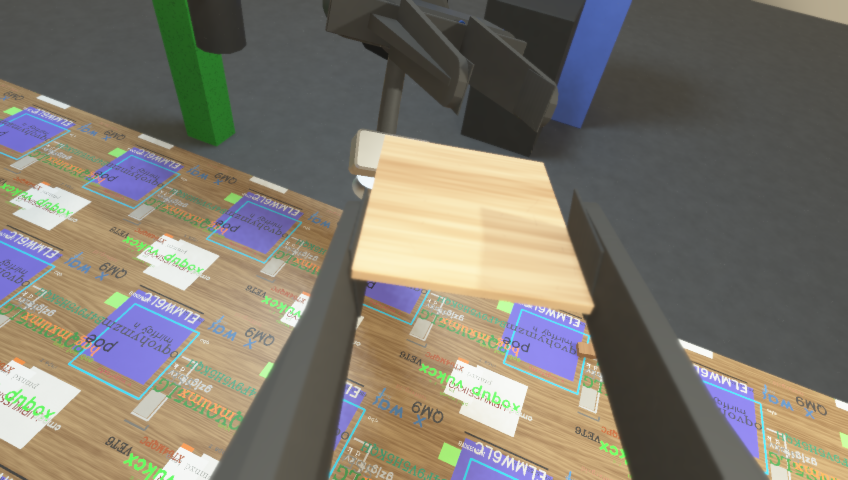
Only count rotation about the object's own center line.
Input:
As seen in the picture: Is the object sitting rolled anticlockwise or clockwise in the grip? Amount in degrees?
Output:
11° clockwise
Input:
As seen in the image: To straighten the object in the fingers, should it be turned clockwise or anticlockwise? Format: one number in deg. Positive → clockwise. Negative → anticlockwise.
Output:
-11
